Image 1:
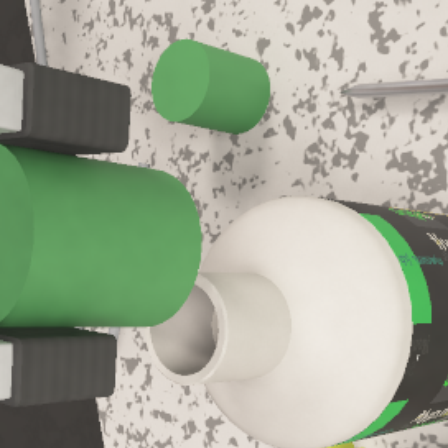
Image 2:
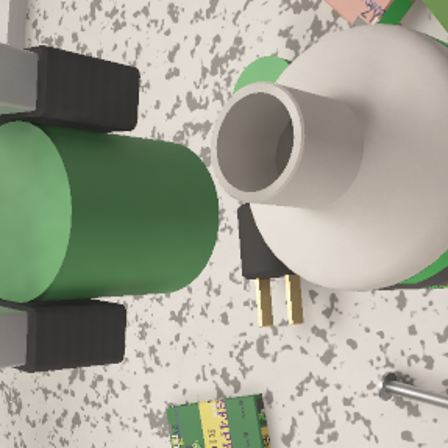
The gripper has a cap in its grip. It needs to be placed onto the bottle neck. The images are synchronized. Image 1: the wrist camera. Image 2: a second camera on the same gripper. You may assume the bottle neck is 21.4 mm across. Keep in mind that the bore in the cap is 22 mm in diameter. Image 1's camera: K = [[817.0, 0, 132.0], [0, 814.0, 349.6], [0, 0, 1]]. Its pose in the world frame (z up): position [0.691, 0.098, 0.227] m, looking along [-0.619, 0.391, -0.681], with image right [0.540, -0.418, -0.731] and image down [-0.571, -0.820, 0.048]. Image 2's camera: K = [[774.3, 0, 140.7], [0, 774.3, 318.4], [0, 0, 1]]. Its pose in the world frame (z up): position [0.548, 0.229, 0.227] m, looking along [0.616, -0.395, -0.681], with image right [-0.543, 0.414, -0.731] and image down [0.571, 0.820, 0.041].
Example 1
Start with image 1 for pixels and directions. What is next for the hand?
Shift the cap 14.0 mm toward the bottom of the picture and 6.8 mm further from the camera. Then push it straight on.
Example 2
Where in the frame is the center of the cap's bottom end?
(146, 249)
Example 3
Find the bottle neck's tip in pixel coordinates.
(182, 328)
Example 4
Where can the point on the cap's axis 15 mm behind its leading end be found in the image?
(74, 243)
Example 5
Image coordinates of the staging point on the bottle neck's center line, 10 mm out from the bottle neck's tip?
(144, 330)
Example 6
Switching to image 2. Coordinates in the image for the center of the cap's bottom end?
(162, 218)
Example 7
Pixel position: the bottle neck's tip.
(253, 142)
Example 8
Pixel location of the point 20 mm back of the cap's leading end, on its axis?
(73, 215)
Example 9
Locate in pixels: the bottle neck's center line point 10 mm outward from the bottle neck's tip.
(216, 136)
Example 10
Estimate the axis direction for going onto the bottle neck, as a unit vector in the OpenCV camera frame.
[0.73, -0.04, 0.68]
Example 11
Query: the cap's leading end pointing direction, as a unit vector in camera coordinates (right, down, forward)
[0.71, -0.07, 0.70]
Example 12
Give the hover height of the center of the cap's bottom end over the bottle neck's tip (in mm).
16.1
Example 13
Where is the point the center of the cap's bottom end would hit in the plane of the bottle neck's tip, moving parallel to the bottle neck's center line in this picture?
(223, 222)
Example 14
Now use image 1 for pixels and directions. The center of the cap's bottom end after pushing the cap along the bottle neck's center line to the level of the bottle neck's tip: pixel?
(211, 252)
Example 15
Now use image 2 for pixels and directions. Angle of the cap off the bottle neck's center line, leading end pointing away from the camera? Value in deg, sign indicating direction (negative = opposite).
2.2
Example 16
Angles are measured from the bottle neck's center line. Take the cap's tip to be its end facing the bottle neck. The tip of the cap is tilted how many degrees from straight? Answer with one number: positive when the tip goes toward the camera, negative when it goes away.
-2.2°
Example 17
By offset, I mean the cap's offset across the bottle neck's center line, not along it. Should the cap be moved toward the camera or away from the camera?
toward the camera
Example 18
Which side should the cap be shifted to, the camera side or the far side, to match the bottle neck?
The camera side, 4.5 mm.
